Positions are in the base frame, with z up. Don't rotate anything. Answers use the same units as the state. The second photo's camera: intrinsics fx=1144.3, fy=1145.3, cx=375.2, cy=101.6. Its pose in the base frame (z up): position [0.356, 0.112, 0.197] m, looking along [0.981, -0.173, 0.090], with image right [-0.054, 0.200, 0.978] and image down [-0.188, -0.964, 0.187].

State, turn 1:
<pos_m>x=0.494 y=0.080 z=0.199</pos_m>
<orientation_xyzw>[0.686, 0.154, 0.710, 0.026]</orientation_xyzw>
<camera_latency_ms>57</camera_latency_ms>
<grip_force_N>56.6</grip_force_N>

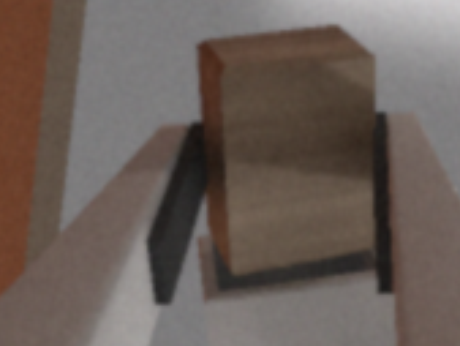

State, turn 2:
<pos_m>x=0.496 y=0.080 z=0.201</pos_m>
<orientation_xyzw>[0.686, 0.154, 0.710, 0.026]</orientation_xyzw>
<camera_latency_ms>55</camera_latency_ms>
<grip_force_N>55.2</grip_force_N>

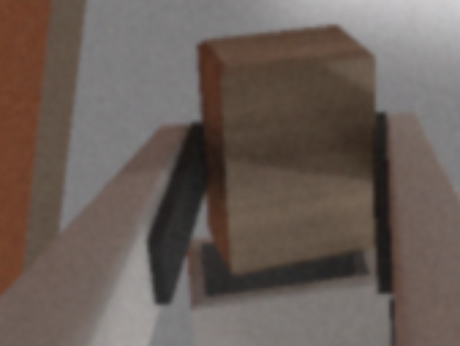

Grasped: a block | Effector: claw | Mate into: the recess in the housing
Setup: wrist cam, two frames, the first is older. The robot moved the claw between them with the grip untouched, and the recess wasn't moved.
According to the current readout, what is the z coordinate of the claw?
0.201 m
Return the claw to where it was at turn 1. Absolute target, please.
x=0.494 y=0.080 z=0.199
